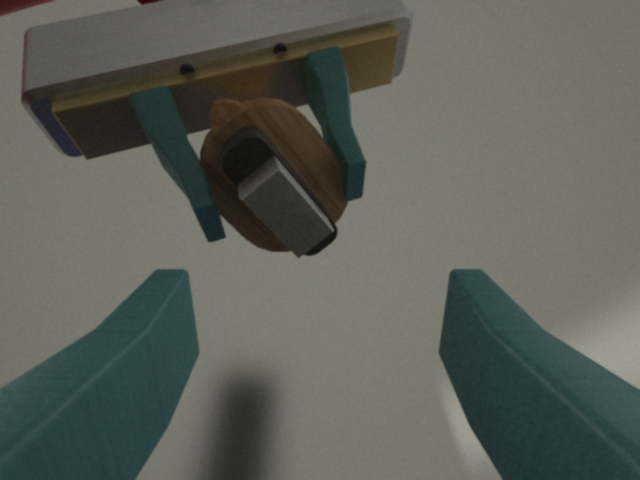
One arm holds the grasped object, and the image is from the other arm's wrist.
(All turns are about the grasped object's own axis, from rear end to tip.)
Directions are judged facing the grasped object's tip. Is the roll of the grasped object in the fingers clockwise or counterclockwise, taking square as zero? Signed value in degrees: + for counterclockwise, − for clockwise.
26
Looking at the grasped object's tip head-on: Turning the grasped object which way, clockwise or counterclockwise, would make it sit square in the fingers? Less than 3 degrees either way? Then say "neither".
Clockwise
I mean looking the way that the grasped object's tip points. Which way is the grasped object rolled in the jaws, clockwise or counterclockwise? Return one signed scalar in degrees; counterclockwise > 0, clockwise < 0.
-26
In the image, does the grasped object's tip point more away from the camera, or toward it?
Toward
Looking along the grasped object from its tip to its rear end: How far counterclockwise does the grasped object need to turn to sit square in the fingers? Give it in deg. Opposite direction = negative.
-26
